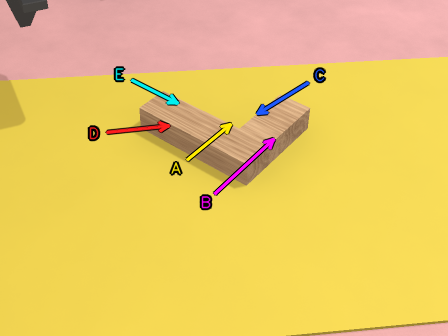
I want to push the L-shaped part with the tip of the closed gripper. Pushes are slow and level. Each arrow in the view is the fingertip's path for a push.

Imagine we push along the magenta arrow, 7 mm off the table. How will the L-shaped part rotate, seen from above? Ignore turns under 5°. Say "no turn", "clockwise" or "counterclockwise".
counterclockwise
